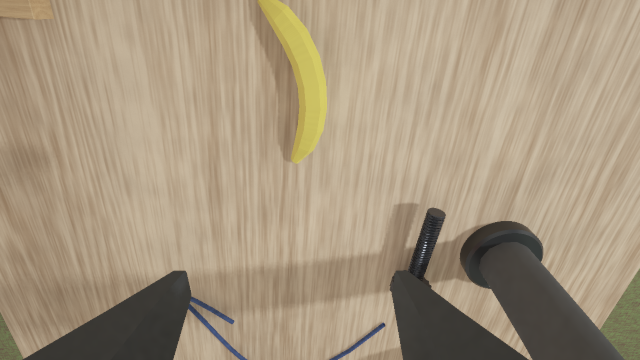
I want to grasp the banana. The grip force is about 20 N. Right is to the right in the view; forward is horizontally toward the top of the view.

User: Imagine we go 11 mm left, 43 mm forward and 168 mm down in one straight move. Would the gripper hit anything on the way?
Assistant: No.
